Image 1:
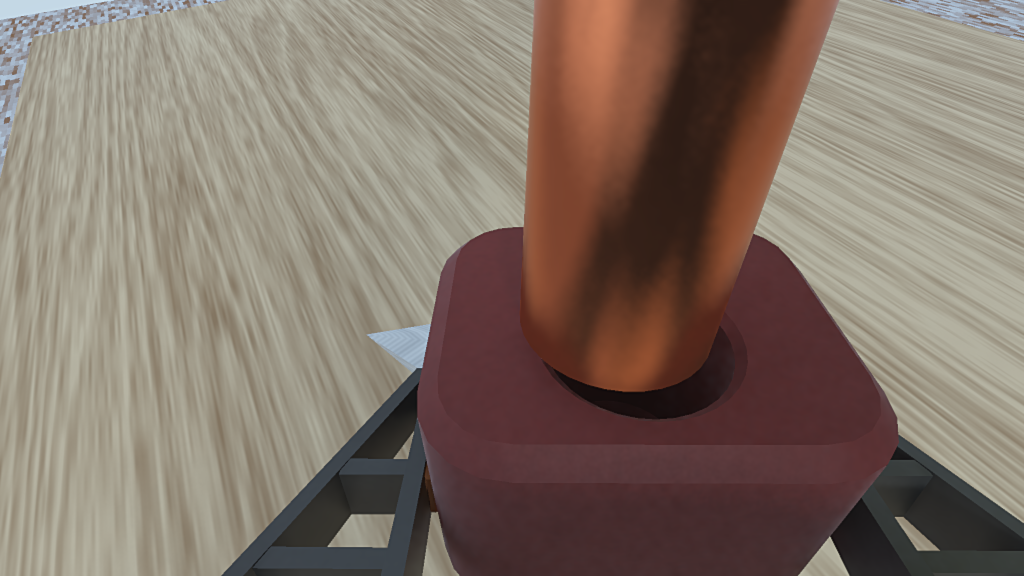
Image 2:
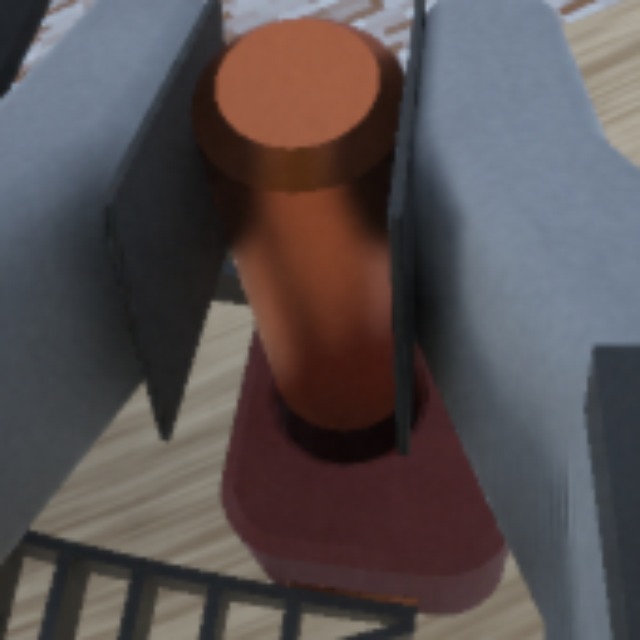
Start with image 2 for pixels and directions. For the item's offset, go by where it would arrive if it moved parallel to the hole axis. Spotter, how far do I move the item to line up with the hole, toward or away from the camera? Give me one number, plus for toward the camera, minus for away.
+2.5 mm
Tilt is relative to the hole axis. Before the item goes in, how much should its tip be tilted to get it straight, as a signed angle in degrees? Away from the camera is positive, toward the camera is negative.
-3°
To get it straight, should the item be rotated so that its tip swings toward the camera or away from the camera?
Toward the camera
